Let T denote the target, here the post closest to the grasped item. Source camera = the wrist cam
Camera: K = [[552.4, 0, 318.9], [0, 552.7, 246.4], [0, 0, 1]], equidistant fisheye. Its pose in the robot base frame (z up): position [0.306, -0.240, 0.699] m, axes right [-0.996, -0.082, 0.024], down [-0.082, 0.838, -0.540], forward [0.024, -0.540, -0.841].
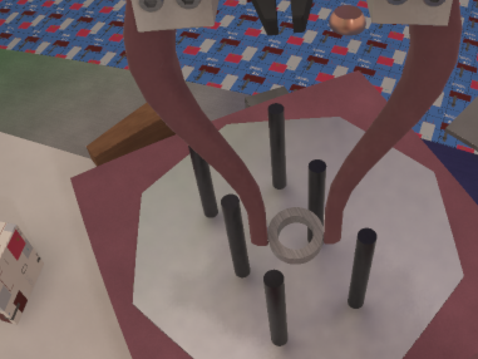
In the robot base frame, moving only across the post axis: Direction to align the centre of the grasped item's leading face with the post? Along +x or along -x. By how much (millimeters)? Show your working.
Move right ≈ -8.9 mm, along [-0.99, -0.16, 0.00]
Move farther from the camera ≈ -6.8 mm, along [0.16, -0.99, 0.00]
x: -8.9 × -0.99 + -6.8 × 0.16 = 7.7 mm
Answer: 7.7 mm +x
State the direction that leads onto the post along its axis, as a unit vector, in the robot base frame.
[0.00, 0.00, -1.00]
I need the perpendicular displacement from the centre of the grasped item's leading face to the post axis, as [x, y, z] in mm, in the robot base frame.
[7.7, 8.2, 0.0]
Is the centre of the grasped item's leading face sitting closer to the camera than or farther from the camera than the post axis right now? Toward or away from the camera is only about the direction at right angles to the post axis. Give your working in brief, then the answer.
Bottom at [296, 239], post at [273, 278]
Gap along the axis ≈ 15.3 mm
Pushed straight on, it lands at [296, 261]
Its miss has a component of 15.9 px farther from the camera
Scale that way ≈ 2.32 px/mm
Offset = 15.9 / 2.32 = 6.9 mm
Answer: Farther
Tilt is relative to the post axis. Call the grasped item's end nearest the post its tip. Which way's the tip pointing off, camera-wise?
Away from the camera.
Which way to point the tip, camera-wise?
Toward the camera.
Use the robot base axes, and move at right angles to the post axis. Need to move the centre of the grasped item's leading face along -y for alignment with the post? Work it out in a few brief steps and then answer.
Move right ≈ -8.9 mm, along [-0.99, -0.16, 0.00]
Move farther from the camera ≈ -6.8 mm, along [0.16, -0.99, 0.00]
y: -8.9 × -0.16 + -6.8 × -0.99 = 8.2 mm
Answer: No
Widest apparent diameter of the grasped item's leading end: 55 px
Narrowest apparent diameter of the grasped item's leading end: 50 px
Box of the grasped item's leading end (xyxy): [269, 214, 323, 264]
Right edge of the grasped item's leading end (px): [323, 237]
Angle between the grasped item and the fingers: 14°
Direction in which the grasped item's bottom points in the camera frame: [0.01, 0.37, 0.93]
